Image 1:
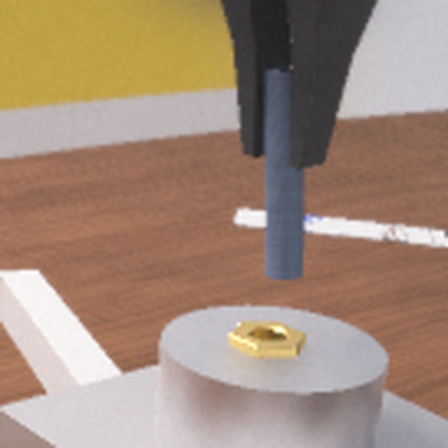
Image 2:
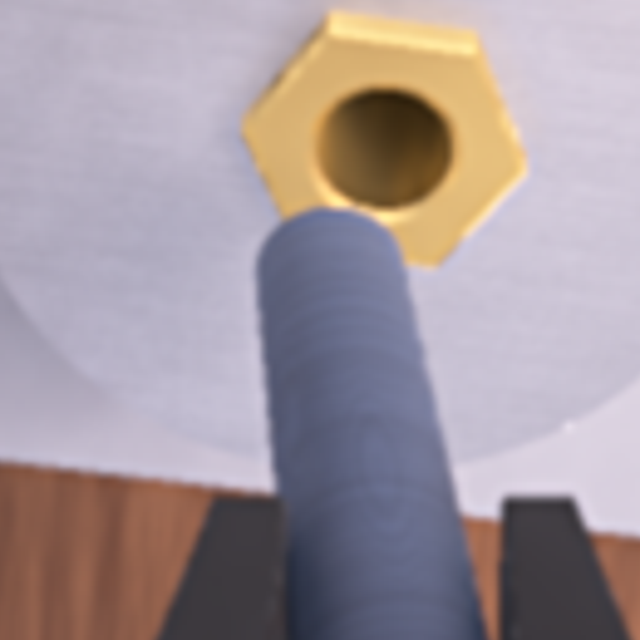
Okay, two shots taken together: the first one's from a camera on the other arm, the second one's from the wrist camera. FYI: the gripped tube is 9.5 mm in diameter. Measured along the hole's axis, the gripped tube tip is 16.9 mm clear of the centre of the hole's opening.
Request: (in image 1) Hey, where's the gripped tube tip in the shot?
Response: [284, 274]

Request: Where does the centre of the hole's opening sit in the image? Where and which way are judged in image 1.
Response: [268, 333]

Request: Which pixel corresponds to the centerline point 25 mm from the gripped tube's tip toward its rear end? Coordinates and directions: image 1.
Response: [284, 176]

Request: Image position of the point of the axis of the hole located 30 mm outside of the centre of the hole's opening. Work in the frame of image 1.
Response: [279, 221]

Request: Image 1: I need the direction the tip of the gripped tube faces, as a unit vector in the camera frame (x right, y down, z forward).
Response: [0.03, 0.93, 0.37]

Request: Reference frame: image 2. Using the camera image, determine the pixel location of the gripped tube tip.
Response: [329, 271]

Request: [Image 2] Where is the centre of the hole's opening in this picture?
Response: [384, 154]

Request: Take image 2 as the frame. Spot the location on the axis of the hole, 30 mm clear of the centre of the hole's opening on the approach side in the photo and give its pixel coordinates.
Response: [382, 393]

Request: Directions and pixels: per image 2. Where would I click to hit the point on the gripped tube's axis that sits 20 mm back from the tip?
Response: [359, 458]

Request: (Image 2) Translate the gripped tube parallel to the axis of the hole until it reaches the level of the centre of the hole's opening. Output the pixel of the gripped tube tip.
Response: [336, 150]

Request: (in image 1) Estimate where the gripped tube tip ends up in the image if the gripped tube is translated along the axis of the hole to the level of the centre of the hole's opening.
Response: [278, 337]

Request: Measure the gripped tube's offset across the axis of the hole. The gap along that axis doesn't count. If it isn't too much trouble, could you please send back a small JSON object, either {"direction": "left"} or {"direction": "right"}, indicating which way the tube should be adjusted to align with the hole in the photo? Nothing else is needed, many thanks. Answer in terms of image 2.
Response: {"direction": "right"}

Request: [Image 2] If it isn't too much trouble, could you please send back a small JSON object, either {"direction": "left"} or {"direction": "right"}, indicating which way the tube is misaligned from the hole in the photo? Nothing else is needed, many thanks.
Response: {"direction": "left"}

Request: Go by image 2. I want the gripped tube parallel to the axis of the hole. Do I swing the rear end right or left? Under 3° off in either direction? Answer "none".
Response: left

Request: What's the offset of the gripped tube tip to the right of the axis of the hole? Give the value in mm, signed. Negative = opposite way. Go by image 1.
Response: 3

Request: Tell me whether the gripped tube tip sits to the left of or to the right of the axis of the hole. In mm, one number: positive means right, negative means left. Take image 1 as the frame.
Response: 3

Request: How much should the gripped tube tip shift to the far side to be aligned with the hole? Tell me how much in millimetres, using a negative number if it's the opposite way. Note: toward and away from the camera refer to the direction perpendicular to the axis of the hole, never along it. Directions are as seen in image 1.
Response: 2

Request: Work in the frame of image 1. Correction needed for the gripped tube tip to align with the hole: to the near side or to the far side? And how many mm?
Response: far side, 2 mm
